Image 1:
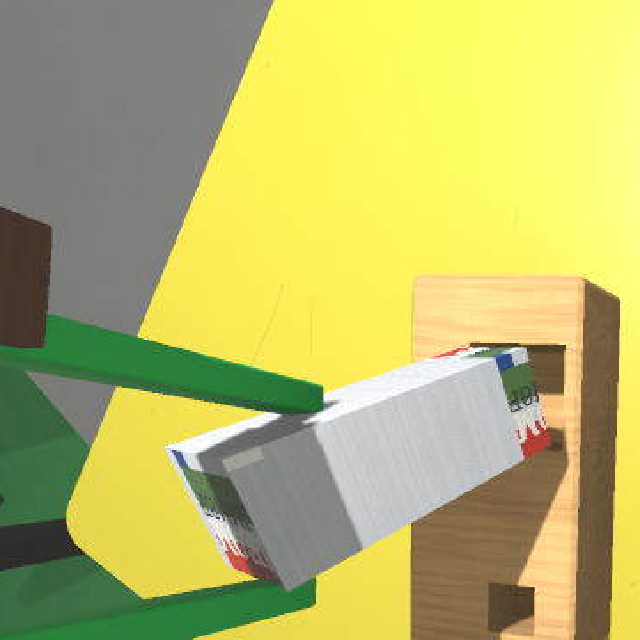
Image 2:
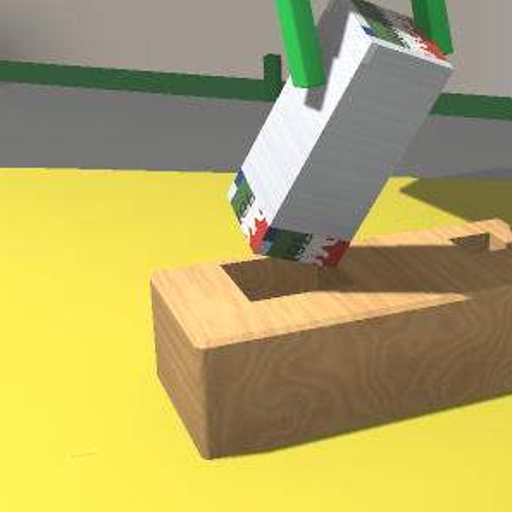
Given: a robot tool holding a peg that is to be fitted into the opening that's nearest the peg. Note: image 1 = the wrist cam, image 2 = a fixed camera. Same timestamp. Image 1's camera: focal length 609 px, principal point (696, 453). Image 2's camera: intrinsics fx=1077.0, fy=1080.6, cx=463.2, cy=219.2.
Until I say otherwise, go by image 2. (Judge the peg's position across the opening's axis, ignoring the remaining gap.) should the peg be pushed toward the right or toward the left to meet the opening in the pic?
toward the right
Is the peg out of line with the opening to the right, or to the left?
left
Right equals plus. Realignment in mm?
1.1 mm
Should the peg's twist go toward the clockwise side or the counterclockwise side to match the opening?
clockwise
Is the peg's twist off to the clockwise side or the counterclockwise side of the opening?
counterclockwise
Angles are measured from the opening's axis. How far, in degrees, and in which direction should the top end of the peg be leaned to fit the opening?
27° to the left
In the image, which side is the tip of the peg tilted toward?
Left
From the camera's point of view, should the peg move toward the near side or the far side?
Toward the near side.
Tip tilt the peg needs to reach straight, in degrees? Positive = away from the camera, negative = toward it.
-14°
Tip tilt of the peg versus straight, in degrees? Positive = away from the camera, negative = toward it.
+14°
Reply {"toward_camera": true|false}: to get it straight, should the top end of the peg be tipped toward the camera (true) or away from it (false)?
{"toward_camera": false}
